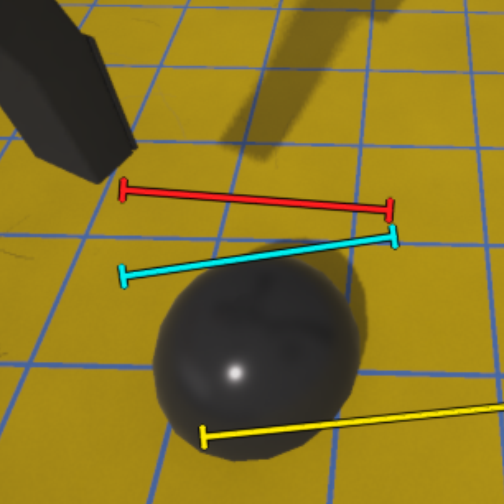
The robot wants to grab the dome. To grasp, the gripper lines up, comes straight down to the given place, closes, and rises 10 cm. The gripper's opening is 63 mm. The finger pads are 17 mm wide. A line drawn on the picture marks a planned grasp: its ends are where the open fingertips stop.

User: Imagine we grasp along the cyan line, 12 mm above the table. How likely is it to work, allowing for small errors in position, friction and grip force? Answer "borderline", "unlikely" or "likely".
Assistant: unlikely
